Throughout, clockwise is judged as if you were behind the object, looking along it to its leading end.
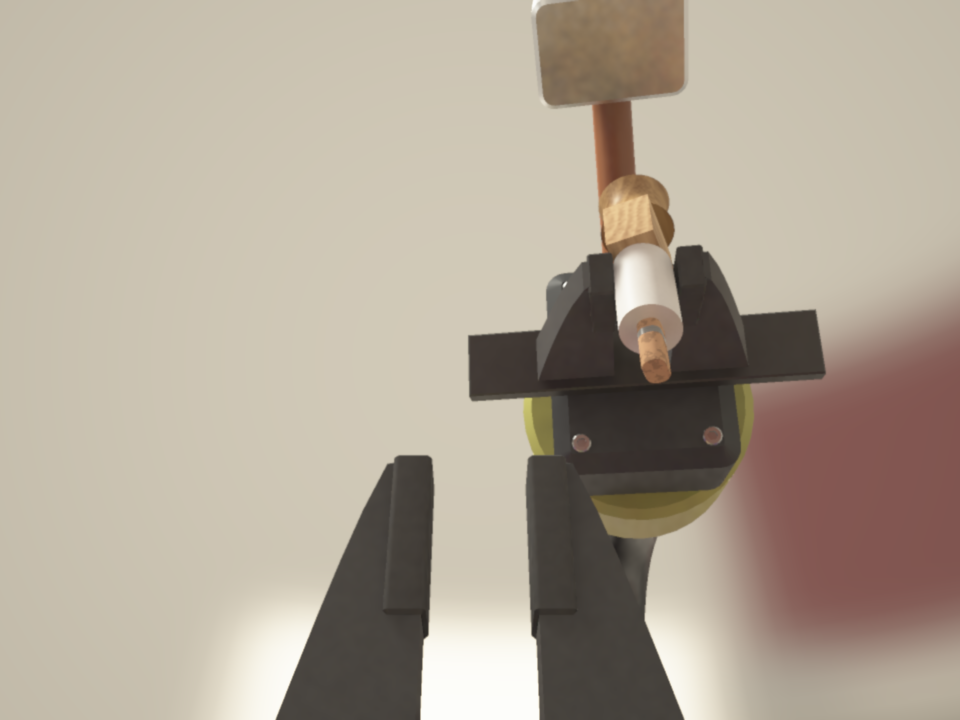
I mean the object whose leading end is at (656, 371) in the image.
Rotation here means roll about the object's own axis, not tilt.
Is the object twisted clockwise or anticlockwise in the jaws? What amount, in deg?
Clockwise, 17°
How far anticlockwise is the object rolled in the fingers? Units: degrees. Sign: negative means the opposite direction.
-17
